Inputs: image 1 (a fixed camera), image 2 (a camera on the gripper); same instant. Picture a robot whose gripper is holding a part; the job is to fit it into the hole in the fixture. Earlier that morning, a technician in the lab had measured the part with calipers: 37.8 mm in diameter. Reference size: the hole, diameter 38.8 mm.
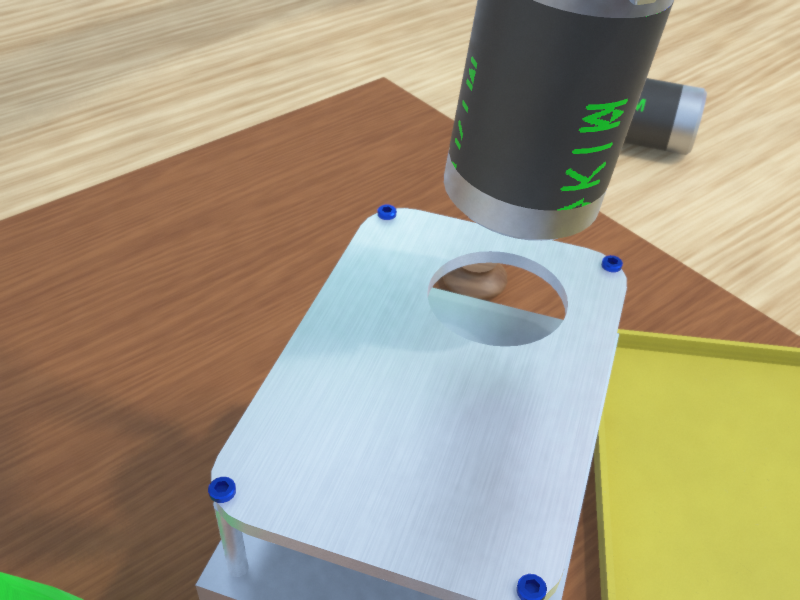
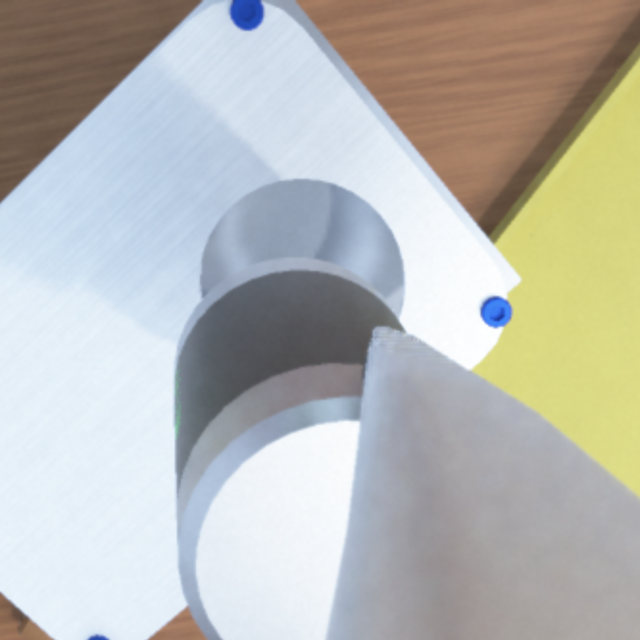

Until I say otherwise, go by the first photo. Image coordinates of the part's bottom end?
[519, 196]

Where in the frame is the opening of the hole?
[497, 295]

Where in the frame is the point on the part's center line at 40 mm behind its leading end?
[562, 40]

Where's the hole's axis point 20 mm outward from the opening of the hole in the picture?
[505, 239]

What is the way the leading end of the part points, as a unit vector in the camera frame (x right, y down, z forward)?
[-0.12, 0.73, 0.68]

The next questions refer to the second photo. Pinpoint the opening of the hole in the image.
[302, 286]

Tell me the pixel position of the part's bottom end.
[292, 372]

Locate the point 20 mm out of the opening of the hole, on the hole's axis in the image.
[304, 310]

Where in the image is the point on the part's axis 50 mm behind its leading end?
[329, 499]

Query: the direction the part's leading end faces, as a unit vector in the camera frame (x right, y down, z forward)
[-0.13, -0.45, 0.88]

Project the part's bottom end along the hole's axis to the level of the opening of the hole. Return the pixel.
[291, 317]

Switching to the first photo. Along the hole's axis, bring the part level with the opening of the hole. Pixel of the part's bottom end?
[502, 311]

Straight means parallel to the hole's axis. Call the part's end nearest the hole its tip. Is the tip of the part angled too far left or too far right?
Too far left

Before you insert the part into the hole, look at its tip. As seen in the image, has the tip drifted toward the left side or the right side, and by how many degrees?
The left side, 6 degrees

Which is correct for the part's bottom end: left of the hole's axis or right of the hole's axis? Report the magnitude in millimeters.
right, 2 mm

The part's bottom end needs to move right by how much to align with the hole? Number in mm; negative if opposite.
-2

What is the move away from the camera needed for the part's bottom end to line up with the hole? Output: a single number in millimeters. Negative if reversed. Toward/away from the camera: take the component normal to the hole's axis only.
6

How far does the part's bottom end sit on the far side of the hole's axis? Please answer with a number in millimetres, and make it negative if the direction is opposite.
-6

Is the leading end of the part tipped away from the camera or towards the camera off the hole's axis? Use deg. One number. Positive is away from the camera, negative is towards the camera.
-1

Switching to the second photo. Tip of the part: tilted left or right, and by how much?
Left by 5°

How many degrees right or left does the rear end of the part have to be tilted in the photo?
5° left.

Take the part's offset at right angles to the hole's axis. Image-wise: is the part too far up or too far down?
Too far down

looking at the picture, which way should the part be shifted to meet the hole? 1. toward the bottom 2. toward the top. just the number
2
